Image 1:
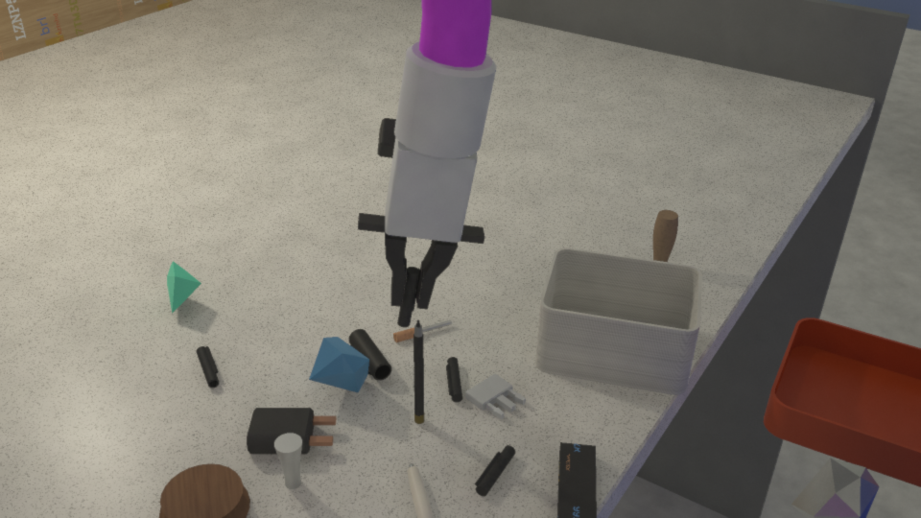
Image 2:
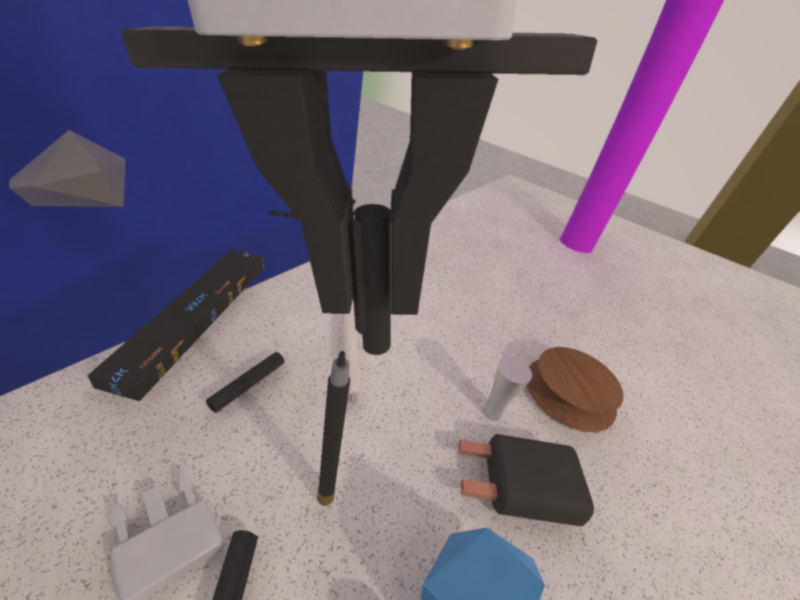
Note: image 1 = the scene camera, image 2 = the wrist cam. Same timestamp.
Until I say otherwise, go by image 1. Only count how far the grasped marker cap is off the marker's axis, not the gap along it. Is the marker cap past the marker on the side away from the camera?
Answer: No
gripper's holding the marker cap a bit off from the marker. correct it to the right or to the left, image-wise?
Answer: to the right
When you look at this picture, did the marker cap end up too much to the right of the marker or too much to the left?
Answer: left
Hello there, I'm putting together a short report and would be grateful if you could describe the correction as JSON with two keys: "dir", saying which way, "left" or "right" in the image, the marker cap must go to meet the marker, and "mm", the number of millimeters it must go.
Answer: {"dir": "right", "mm": 10.7}
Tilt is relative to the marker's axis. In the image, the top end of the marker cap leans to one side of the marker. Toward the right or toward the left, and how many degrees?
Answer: Toward the right, 9°
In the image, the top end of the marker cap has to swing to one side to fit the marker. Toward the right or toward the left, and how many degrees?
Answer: Toward the left, 9°
